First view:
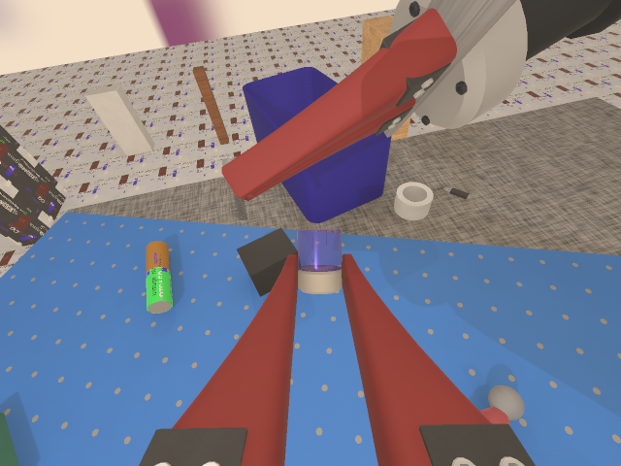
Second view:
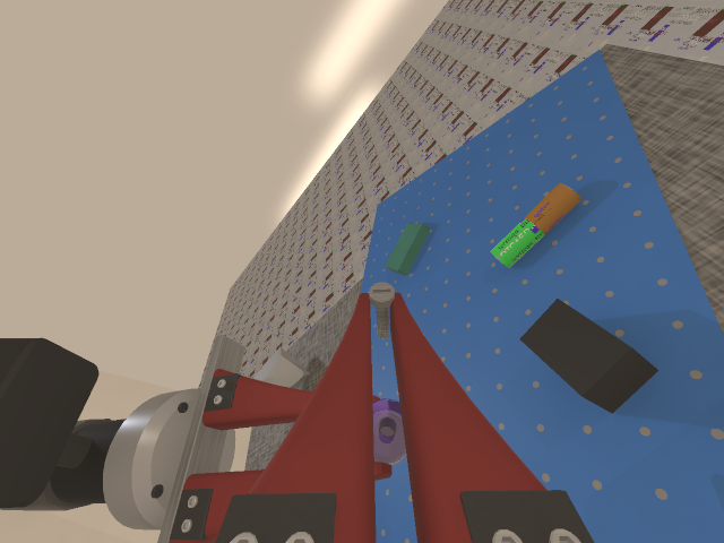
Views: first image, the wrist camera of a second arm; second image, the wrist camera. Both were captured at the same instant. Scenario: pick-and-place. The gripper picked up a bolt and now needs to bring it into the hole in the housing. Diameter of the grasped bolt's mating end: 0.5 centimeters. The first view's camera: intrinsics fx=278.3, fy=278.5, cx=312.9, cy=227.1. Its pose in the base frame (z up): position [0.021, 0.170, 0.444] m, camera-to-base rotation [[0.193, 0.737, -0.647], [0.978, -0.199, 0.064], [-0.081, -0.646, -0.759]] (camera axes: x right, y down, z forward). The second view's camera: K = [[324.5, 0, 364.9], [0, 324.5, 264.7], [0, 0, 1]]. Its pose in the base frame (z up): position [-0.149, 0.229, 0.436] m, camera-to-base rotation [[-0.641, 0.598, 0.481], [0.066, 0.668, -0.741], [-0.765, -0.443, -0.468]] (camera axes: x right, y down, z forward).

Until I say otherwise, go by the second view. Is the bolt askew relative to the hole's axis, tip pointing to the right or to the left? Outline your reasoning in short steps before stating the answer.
Tip at (383, 334)
20 mm back along its center line: (382, 305)
If it were straight, that would be at (384, 312)
The difference has a component of 2.8 px to the left
At about 2.65 px/mm, that's 2.8 / 2.65 = 1.1 mm
Its back end leans asin(1.1 / 20) = 3° that way, so its tip points to the right
=> right

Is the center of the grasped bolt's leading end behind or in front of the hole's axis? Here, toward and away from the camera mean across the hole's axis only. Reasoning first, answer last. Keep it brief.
The second view: tip at (383, 334), hole at (387, 426)
The first view: tip at (243, 221), hole at (319, 229)
Let g be the gap along the axis, d the offset away from the second view's camera, and s the offset to the right in the second view
s ≈ -5.0 mm
In the second view it looks 33.9 mm out along the axis: 0.19 g + 0.98 d + 0.1 s = 33.9
In the first view it looks 3.9 mm out along the axis: 1.0 g + 0.02 s = 3.9
Solving: g = 4.0 mm, d = 34.3 mm
=> behind

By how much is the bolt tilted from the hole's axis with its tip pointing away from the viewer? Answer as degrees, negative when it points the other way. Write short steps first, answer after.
If it were straight, the bolt would be seen about 25° from end-on
It's seen about 34° from end-on
Its back end leans 34 - 25 = 9° away from the viewer, so its tip points toward the viewer
=> -9

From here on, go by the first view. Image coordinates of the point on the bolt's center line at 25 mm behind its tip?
(233, 166)

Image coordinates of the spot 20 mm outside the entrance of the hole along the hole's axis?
(319, 185)

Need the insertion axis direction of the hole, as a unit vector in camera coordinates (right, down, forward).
[0.01, 1.00, 0.01]

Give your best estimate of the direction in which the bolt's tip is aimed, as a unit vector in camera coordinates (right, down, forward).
[0.16, 0.99, 0.05]

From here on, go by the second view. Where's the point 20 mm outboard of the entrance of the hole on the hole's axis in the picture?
(390, 413)

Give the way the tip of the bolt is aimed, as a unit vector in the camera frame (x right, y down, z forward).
[0.06, 0.72, 0.70]

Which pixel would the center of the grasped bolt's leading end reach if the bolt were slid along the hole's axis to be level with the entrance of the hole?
(383, 338)

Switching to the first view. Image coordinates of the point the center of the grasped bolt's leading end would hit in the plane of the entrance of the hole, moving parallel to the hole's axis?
(243, 229)

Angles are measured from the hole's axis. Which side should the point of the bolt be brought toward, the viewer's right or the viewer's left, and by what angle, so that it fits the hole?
The viewer's left, 9°

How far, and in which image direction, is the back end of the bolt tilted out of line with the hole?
9° to the left
